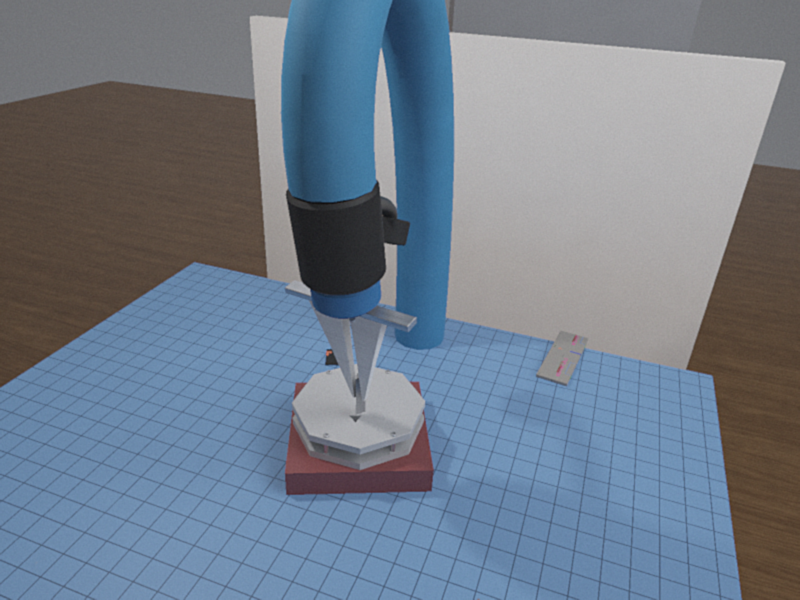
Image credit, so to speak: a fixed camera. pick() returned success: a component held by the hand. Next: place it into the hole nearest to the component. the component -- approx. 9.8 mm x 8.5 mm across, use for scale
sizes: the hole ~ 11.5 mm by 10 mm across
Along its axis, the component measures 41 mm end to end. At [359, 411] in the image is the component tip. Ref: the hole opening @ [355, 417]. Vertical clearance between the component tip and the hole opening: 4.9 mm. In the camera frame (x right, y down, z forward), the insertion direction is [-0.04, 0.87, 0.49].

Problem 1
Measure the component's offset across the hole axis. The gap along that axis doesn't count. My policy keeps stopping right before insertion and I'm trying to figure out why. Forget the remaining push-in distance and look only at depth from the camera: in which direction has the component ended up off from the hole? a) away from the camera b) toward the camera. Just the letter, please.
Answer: a
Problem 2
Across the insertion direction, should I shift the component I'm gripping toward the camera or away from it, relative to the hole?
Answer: I should shift it toward the camera.
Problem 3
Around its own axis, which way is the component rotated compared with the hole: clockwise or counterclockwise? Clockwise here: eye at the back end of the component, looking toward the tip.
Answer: clockwise
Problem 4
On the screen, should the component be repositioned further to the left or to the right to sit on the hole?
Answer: It should be repositioned further to the left.
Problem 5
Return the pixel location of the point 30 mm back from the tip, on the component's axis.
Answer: [359, 385]
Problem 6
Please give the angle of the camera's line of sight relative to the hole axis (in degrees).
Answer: 50°
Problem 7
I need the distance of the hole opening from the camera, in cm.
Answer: 58.1 cm
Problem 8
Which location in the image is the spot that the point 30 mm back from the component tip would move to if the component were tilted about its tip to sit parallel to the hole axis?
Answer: [359, 385]
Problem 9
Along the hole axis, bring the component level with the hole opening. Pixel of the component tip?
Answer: [359, 416]
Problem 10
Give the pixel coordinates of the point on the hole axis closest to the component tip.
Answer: [355, 413]
